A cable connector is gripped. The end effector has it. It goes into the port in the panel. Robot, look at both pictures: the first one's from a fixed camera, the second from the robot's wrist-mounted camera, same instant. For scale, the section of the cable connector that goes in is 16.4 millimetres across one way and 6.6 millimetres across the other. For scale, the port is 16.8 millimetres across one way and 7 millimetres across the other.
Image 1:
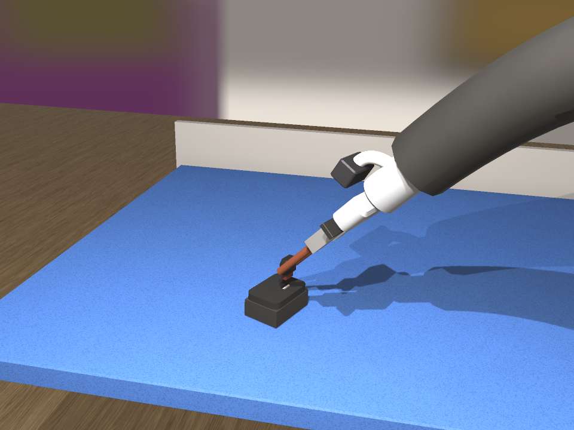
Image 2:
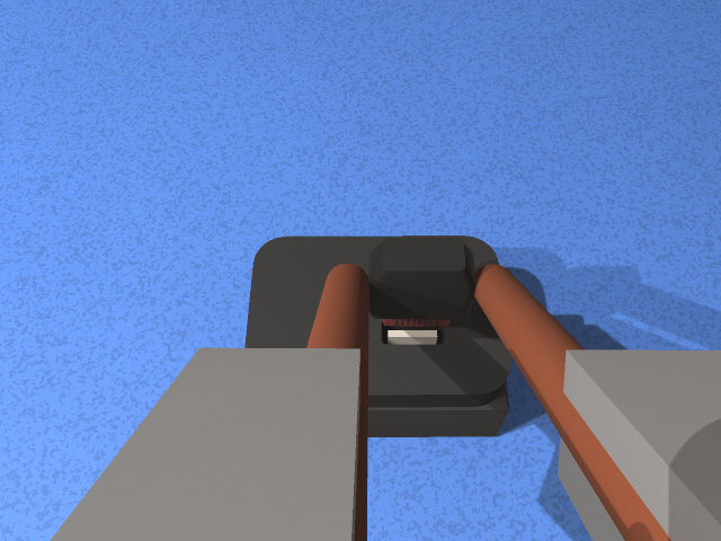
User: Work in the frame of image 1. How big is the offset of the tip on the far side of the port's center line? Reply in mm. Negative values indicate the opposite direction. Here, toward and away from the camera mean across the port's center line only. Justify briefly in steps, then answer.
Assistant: Image 1: tip at [287, 277], port at [286, 286]
Image 2: tip at [415, 314], port at [412, 332]
Let g be the gap along the axis, d the offset away from image 1's camera, and s the offset to the right in image 1
s ≈ 1.3 mm
In image 1 it looks 11.1 mm out along the axis: 0.87 g + 0.49 d = 11.1
In image 2 it looks 0.2 mm across the axis (right is positive): 0.74 d + 0.68 s = 0.2
Solving: g = 13.3 mm, d = -0.9 mm
Answer: -0.9
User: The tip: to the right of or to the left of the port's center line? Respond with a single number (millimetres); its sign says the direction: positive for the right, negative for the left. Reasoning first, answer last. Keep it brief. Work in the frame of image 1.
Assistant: Tip at [287, 277], port at [286, 286]
Gap along the axis ≈ 13.3 mm
Pushed straight in, it lands at [287, 286]
Its miss has a component of 1.0 px to the right
Scale that way ≈ 0.78 px/mm
Offset = 1.0 / 0.78 = 1.3 mm
Answer: 1.3
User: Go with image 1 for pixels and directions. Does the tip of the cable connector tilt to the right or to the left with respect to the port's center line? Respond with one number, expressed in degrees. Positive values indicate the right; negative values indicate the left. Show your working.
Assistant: Tip at [287, 277]
20 mm back along its center line: [288, 263]
If it were straight, that would be at [288, 263]
The difference has a component of 0.0 px to the right
At about 0.79 px/mm, that's 0.0 / 0.79 = 0.0 mm
Its top leans asin(0.0 / 20) = 0° that way
Answer: 0
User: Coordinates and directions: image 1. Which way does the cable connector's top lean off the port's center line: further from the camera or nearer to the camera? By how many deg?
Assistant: 0°
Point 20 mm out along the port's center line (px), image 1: [286, 272]
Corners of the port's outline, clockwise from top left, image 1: [280, 287], [287, 282], [292, 284], [284, 289]
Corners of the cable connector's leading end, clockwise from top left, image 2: [382, 302], [448, 303], [449, 326], [383, 326]
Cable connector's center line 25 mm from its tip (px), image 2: [422, 261]
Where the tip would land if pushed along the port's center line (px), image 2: [412, 337]
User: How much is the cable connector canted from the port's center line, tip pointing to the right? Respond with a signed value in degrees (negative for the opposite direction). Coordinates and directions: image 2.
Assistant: 0
